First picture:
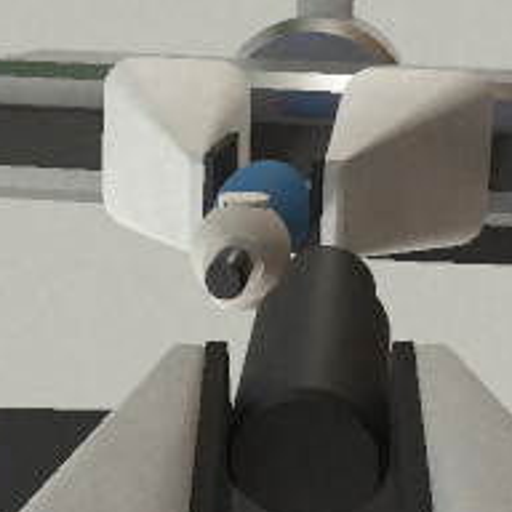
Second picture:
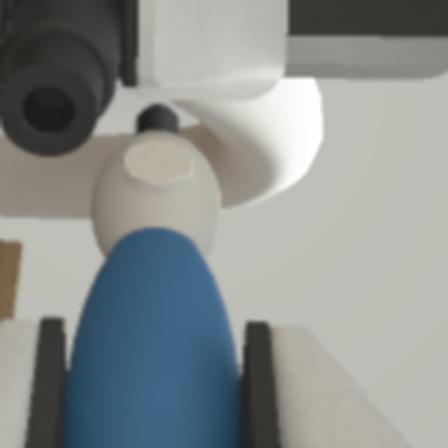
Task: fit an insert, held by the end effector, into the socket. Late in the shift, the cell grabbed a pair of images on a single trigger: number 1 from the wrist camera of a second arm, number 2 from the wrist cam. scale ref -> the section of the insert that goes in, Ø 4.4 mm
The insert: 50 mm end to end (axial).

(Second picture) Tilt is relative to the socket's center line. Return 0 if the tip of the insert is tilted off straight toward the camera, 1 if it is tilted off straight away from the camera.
0

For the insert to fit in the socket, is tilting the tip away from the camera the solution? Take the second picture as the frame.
Yes
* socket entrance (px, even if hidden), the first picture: [327, 289]
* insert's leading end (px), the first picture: [223, 282]
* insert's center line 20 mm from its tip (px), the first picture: [248, 237]
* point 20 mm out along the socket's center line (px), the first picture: [337, 208]
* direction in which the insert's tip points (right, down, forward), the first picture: [-0.08, 0.14, -0.99]
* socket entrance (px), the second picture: [47, 111]
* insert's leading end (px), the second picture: [157, 117]
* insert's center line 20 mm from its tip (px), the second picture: [155, 260]
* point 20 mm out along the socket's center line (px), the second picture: [26, 210]
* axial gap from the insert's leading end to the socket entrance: 0.5 mm
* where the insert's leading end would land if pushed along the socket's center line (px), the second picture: [157, 115]
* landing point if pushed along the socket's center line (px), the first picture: [223, 284]
